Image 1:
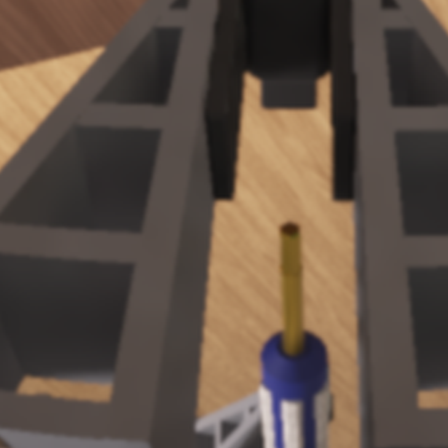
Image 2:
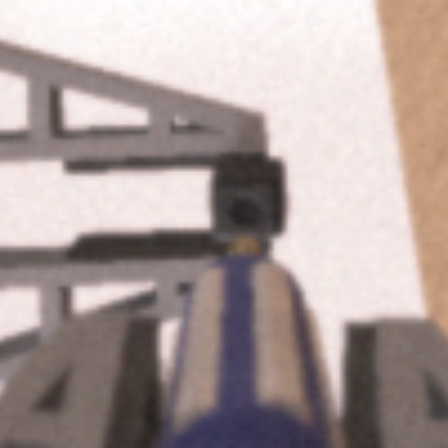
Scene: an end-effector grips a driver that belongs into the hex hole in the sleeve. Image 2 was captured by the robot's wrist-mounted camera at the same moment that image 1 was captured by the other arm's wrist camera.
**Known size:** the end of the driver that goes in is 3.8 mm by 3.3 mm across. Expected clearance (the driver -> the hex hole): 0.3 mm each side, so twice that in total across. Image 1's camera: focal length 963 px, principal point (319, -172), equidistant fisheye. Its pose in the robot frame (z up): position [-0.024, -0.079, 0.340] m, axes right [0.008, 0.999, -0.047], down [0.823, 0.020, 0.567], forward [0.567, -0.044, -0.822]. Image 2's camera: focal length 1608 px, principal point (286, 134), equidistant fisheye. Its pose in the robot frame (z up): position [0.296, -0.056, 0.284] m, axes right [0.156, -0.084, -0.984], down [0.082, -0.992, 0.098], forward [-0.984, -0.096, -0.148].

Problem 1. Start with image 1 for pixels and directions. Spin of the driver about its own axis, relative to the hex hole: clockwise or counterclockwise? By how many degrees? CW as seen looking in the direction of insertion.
Unclear from this view: probably between 25 deg clockwise and 9 deg counterclockwise. A closer look or another angle would help.

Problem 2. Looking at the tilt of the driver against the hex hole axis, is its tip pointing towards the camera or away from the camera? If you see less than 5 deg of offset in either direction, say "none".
none

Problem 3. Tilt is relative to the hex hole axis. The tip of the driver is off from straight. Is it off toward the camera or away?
toward

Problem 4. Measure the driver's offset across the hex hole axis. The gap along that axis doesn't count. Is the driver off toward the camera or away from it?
away

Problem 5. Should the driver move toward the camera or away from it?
toward
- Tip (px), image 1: (290, 229)
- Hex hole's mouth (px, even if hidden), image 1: (290, 91)
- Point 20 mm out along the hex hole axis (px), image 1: (292, 194)
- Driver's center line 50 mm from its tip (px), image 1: (295, 387)
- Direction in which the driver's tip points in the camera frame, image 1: [0.00, -0.89, -0.46]
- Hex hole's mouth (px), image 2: (245, 211)
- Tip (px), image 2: (244, 250)
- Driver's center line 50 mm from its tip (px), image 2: (246, 341)
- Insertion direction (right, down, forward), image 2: [0.01, -0.10, 1.00]
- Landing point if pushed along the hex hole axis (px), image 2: (253, 215)
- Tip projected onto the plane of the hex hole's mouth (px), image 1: (286, 86)

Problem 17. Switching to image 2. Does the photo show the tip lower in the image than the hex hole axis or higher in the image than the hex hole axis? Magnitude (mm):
Lower, 0.5 mm

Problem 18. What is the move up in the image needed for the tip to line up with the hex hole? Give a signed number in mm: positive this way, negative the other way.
0.5
